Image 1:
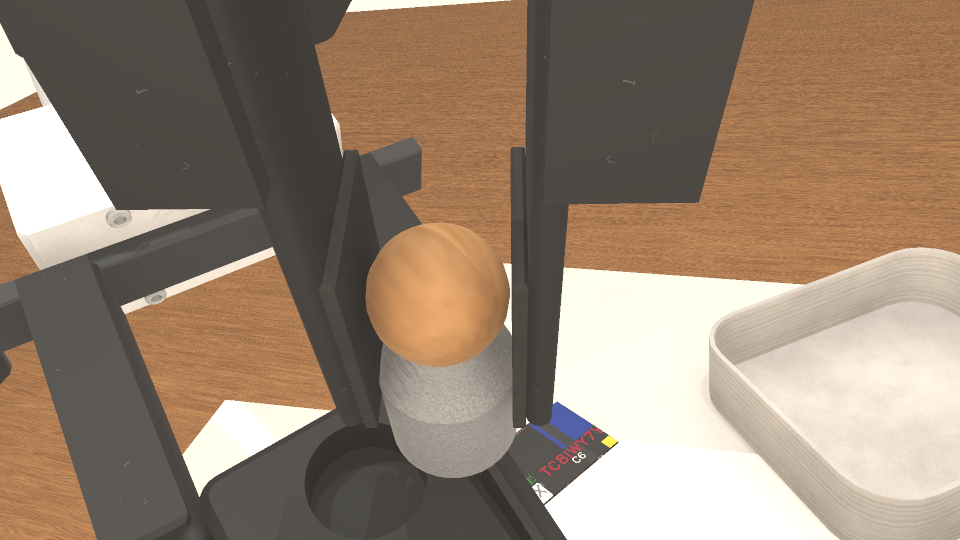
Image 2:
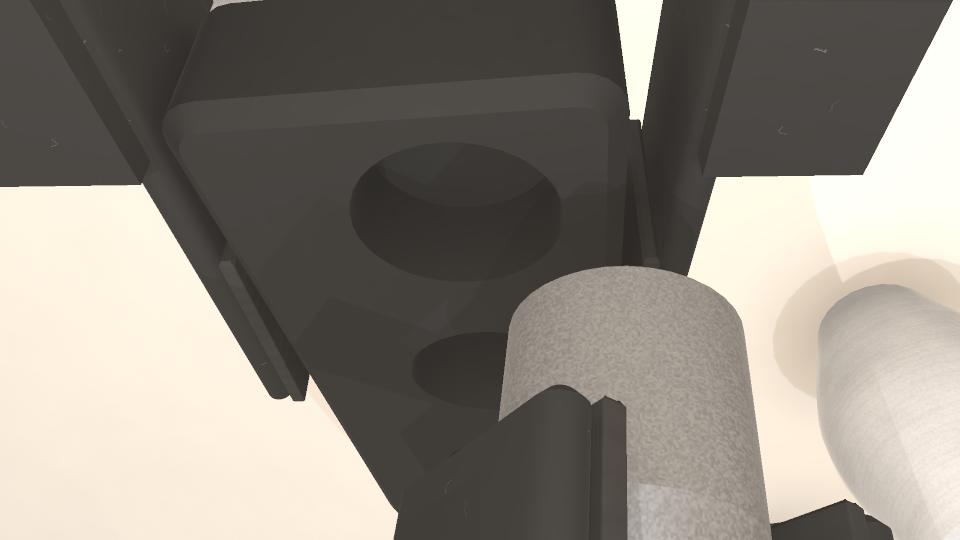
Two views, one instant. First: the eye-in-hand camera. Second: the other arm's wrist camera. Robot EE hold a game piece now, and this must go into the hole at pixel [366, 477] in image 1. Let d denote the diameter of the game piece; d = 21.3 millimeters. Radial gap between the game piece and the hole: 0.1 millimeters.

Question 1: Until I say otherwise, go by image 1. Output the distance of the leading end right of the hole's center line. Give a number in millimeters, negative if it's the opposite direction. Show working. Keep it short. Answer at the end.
Leading end at (455, 419), hole at (366, 477)
Gap along the axis ≈ 12.1 mm
Pushed straight in, it lands at (452, 448)
Its miss has a component of 85.7 px right
Scale that way ≈ 5.57 px/mm
Offset = 85.7 / 5.57 = 15.4 mm
Answer: +15.4
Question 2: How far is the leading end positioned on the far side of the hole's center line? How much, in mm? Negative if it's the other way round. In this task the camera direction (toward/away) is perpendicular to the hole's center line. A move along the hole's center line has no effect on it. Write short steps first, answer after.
Image 1: leading end at (455, 419), hole at (366, 477)
Image 2: leading end at (623, 337), hole at (456, 220)
Let g be the gap along the axis, d the offset away from image 1's camera, and s the offset to the right in image 1
s ≈ 15.4 mm
In image 1 it looks 7.1 mm out along the axis: 0.37 g + 0.92 d - 0.14 s = 7.1
In image 2 it looks 9.9 mm out along the axis: 0.77 g - 0.6 d + 0.24 s = 9.9
Solving: g = 12.1 mm, d = 5.2 mm
Answer: +5.2
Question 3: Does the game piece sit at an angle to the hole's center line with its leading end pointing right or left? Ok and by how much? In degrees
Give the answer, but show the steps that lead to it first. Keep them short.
Leading end at (455, 419)
30 mm back along its center line: (441, 319)
If it were straight, that would be at (465, 323)
The difference has a component of 23.5 px left
At about 7.18 px/mm, that's 23.5 / 7.18 = 3.3 mm
Its tail end leans asin(3.3 / 30) = 6° that way, so its leading end points right
Answer: 6° right
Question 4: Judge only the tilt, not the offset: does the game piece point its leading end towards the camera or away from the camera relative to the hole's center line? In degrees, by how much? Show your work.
Leading end at (455, 419)
30 mm back along its center line: (441, 319)
If it were straight, that would be at (465, 323)
The difference has a component of 4.5 px away from the camera
At about 6.04 px/mm, that's 4.5 / 6.04 = 0.7 mm
Its tail end leans asin(0.7 / 30) = 1° that way, so its leading end points towards the camera
Answer: 1° towards
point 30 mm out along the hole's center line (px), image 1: (356, 398)
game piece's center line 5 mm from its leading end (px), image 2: (623, 383)
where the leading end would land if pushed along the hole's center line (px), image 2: (613, 236)
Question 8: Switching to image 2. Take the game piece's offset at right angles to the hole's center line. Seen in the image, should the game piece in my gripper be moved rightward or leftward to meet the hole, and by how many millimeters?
Leftward, 15.9 mm
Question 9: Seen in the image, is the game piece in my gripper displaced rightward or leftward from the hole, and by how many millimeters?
Rightward, 15.9 mm
